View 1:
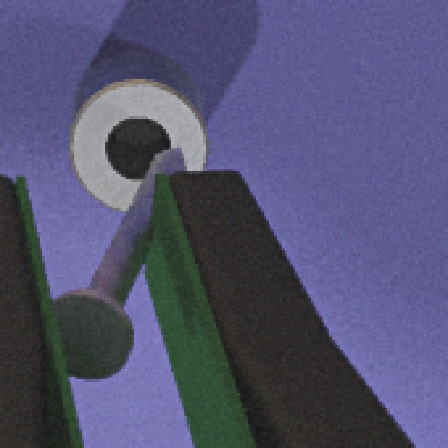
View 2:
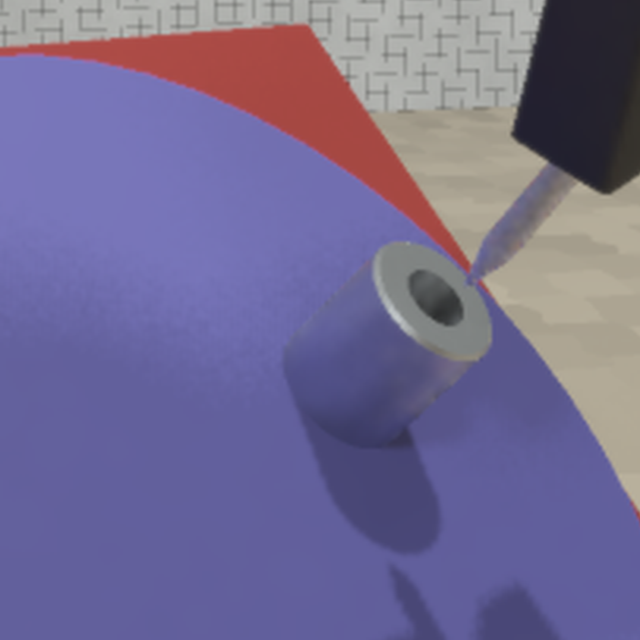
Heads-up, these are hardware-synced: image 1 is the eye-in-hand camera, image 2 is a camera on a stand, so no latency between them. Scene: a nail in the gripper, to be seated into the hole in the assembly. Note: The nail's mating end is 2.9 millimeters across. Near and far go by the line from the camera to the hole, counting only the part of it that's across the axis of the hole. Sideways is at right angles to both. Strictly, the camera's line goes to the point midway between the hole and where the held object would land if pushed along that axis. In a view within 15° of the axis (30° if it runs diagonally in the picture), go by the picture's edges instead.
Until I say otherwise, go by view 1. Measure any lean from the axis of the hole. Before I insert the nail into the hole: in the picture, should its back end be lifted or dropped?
Lifted
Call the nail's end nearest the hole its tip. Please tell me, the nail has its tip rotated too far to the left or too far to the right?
Too far to the right.
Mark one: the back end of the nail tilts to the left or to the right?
left
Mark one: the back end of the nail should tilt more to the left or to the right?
right
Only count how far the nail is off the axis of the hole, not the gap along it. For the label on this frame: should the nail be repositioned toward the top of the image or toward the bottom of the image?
Bottom
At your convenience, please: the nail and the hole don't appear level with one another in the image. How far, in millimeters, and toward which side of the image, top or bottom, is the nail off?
Toward the top, 1.4 mm
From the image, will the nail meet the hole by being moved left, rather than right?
Yes
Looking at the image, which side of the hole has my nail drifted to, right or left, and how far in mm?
Right, 3.3 mm
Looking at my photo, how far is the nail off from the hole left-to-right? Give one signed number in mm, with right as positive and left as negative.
+3.3 mm
